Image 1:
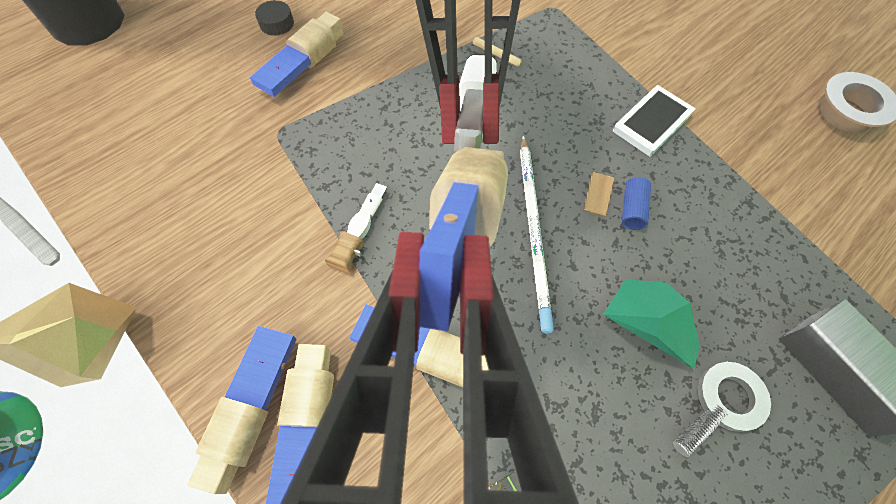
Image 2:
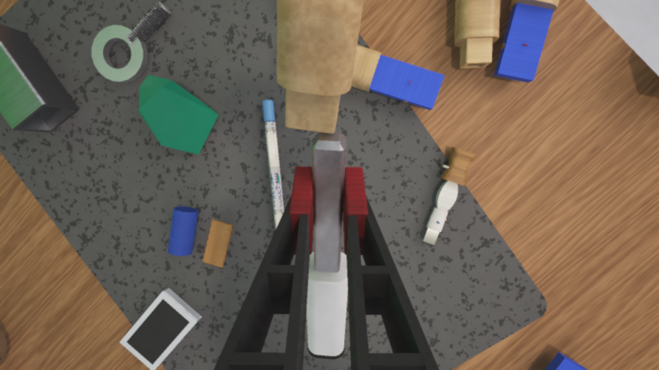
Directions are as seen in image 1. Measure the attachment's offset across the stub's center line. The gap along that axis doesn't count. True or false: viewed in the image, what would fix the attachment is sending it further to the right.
False
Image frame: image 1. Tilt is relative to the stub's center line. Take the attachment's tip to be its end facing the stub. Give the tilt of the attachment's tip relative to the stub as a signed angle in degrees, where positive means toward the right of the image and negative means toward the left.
+5°
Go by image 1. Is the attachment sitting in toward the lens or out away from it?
out
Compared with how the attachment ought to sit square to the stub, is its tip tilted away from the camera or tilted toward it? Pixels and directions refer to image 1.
Away from the camera
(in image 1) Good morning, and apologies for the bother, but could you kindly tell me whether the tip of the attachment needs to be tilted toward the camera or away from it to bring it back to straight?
Toward
